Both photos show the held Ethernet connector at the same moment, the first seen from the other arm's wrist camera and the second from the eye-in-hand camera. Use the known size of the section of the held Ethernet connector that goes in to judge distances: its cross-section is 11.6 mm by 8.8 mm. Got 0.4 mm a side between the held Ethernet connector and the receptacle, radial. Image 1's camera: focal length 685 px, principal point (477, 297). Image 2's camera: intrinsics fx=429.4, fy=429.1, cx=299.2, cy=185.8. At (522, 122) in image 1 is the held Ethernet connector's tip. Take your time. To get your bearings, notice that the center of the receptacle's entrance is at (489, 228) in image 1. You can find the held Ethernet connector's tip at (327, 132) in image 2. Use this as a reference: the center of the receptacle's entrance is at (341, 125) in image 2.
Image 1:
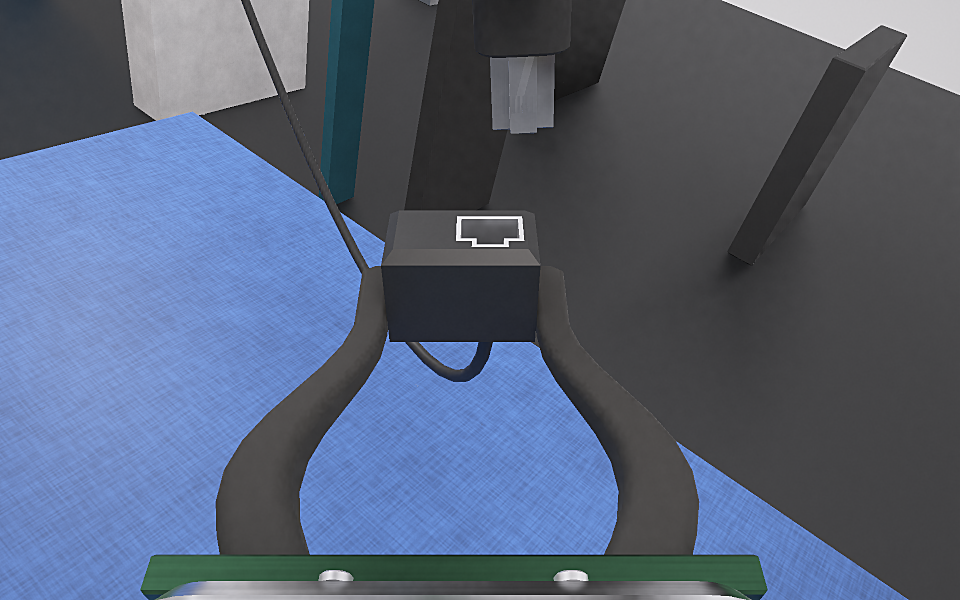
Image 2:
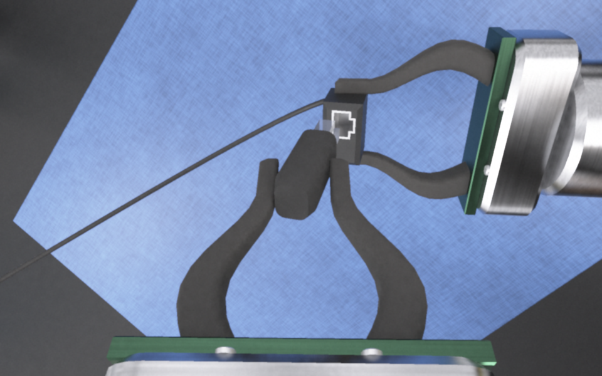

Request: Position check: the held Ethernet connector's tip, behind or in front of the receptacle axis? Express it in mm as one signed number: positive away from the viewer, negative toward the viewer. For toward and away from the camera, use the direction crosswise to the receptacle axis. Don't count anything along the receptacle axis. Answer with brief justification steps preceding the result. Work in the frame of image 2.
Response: Image 2: tip at (327, 132), receptacle at (341, 125)
Image 1: tip at (522, 122), receptacle at (489, 228)
Let g be the gap along the axis, d the offset away from image 2's camera, and s the offset to the right in image 2
s ≈ -4.5 mm
In image 2 it looks 5.1 mm out along the axis: 0.41 g + 0.91 d + 0.02 s = 5.1
In image 1 it looks 20.8 mm out along the axis: 0.83 g + 0.19 d - 0.53 s = 20.8
Solving: g = 23.3 mm, d = -4.8 mm
So: -4.8
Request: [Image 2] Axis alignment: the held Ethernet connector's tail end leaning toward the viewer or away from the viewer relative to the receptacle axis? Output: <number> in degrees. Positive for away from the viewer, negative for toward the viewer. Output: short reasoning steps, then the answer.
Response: If it were straight, the held Ethernet connector would be seen about 26° from end-on
It's seen about 29° from end-on
Its tail end leans 29 - 26 = 3° away from the viewer, so its tip points toward the viewer
So: 3
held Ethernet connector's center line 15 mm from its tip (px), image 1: (521, 44)
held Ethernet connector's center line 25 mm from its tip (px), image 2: (312, 160)
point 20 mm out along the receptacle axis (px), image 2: (333, 142)
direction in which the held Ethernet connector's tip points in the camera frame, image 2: [0.27, -0.54, 0.80]
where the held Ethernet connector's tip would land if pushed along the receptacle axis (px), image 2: (336, 112)
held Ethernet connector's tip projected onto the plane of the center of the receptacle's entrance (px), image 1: (517, 222)
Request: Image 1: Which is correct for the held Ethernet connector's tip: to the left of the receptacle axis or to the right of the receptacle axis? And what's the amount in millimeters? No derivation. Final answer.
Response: 6.0 mm right
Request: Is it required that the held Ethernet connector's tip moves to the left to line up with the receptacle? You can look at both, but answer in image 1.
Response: yes
